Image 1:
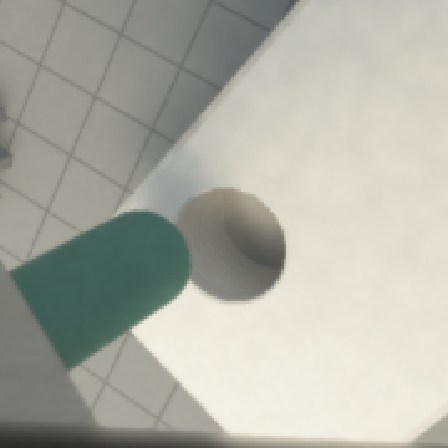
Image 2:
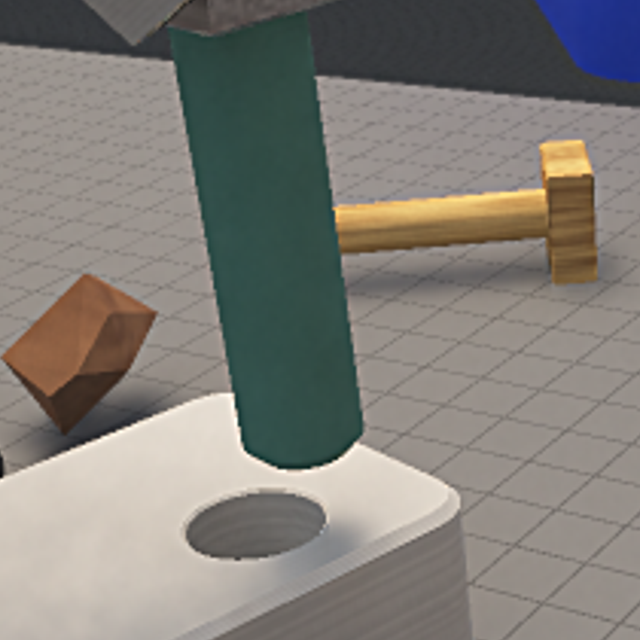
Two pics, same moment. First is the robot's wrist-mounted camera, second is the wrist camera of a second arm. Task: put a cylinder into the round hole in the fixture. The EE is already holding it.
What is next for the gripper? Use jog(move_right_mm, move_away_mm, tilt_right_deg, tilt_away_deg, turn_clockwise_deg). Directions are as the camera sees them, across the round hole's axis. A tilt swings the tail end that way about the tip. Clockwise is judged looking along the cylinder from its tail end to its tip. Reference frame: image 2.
jog(-6.1, 2.2, 1, 1, 0)
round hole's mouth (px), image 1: (227, 246)
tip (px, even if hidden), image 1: (149, 255)
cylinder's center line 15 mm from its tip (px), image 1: (92, 289)
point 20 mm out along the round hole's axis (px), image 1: (157, 293)
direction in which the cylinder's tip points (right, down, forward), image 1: [0.58, -0.28, 0.76]
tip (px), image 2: (305, 449)
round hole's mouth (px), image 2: (255, 522)
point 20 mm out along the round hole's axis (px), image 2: (228, 345)
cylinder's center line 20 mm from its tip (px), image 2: (276, 263)
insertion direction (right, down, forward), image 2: [0.08, 0.86, 0.50]
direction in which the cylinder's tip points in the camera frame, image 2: [0.10, 0.86, 0.51]
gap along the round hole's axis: 9 mm
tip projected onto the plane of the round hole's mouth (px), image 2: (315, 524)
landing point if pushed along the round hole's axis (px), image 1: (179, 237)
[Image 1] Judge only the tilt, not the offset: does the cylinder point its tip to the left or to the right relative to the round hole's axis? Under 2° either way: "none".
none
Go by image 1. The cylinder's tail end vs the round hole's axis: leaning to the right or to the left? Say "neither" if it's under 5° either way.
neither
